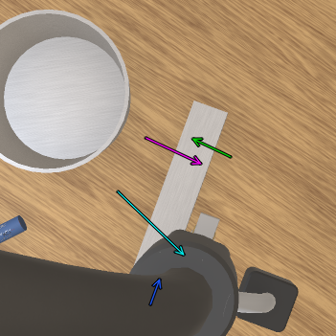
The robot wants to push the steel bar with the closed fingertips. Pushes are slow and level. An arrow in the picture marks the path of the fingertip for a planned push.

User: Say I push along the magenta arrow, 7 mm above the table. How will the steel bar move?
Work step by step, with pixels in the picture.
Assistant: The push goes from (145, 137) to (200, 163).
In the picture, it goes mostly right.
The center of mass is at (180, 193).
The push's line passes above the center of mass.
Pushing right, above the center of mass, turns it clockwise.
Answer: It slides, and turns clockwise by about 20° (seen from above).
